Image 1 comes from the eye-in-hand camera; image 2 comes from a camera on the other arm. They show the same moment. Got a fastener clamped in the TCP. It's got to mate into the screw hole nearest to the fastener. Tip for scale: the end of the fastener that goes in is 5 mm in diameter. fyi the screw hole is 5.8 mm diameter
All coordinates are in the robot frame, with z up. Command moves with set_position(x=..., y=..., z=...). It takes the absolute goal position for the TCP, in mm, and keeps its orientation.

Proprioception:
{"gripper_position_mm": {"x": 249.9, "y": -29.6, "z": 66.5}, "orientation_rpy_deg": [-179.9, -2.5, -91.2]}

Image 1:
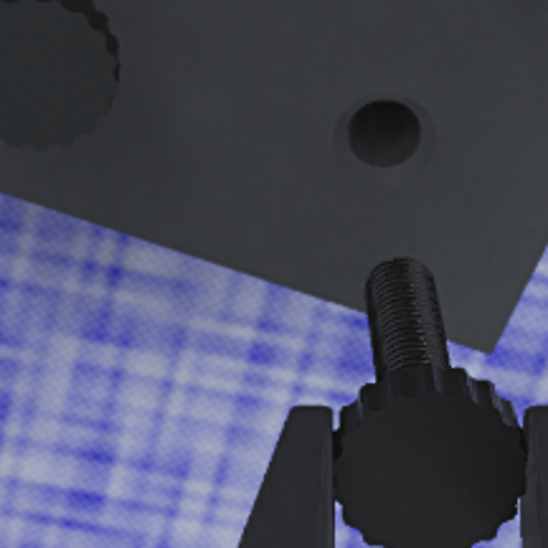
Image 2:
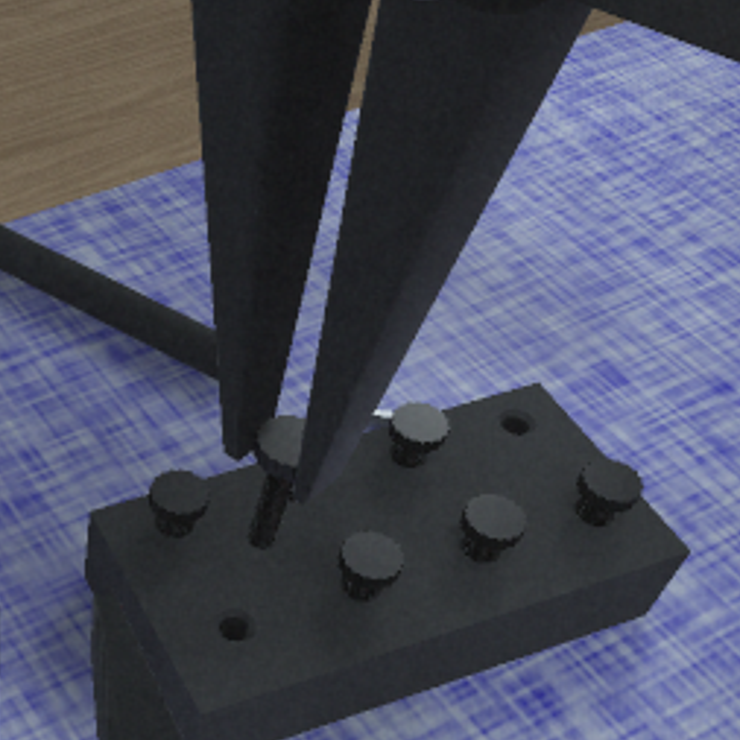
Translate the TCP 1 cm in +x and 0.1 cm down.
set_position(x=259.9, y=-29.6, z=65.5)

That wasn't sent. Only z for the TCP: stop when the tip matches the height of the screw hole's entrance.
set_position(x=249.9, y=-29.6, z=41.7)
